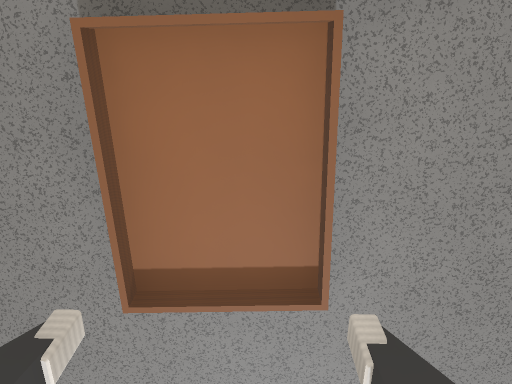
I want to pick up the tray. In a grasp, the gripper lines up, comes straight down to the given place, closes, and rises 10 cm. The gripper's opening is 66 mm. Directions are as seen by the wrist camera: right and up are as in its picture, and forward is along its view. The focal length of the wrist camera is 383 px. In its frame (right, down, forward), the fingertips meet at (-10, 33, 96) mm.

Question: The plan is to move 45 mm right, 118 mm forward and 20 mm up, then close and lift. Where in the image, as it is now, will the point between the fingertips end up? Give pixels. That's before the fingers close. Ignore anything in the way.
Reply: (318, 215)

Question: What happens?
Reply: It's held firmly, and lifts cleanly.
